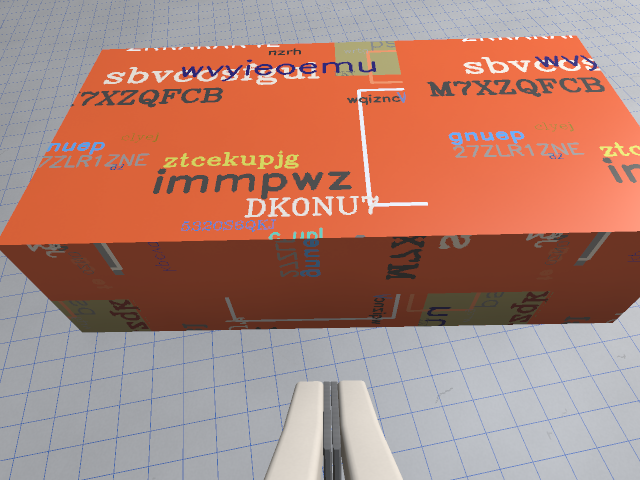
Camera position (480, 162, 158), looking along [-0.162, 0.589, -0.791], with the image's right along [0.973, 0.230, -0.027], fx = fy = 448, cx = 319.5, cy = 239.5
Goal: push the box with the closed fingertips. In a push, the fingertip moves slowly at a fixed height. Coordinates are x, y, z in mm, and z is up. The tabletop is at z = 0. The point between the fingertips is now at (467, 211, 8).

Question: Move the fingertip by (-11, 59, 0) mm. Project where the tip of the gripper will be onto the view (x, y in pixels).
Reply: (335, 250)

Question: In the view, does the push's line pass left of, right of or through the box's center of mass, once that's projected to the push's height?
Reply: Through it

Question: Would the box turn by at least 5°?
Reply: No
